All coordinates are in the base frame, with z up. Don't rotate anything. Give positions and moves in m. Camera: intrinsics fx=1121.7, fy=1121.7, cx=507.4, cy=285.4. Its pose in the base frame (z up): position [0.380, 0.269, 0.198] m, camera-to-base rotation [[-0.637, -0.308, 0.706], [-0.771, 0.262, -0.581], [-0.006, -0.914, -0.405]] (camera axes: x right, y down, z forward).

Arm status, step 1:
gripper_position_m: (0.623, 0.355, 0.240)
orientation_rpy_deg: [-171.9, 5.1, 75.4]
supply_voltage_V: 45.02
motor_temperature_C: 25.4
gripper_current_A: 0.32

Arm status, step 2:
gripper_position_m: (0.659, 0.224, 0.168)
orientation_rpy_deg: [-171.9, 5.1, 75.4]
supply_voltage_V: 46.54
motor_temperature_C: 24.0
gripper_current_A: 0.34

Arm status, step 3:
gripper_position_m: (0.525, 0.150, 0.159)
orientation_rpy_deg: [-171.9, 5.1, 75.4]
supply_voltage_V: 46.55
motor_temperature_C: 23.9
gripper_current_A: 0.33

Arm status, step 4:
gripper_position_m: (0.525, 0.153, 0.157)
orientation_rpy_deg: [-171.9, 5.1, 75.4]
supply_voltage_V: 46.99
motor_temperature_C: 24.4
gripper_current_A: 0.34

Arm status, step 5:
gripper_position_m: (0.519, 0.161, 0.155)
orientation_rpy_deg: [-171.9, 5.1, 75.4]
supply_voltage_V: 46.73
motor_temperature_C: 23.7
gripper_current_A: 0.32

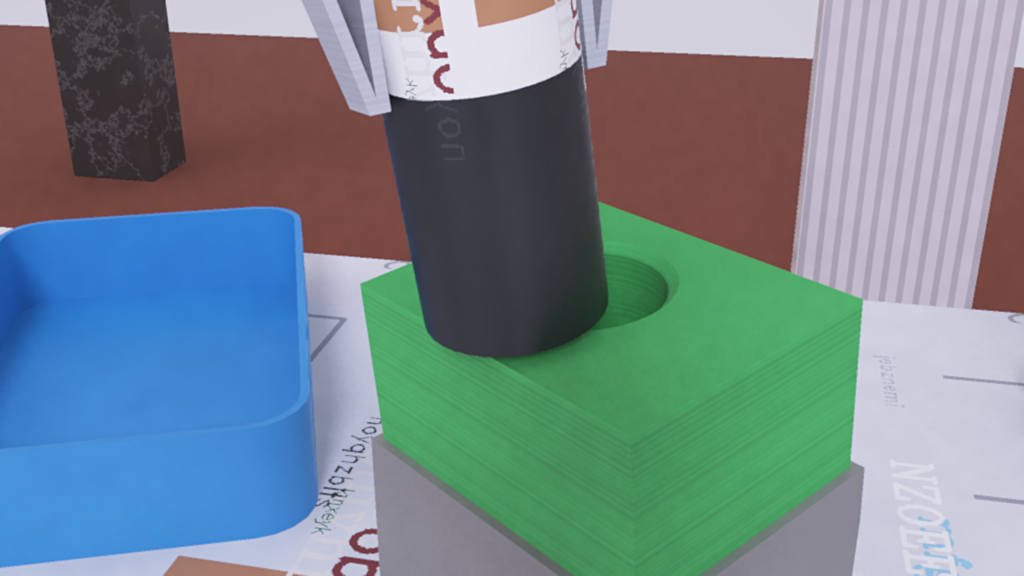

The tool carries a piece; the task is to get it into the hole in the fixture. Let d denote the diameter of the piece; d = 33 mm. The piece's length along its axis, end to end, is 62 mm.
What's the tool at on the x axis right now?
0.519

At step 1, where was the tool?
(0.623, 0.355, 0.240)

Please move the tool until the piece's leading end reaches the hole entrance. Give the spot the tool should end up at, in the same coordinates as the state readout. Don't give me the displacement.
(0.522, 0.143, 0.154)
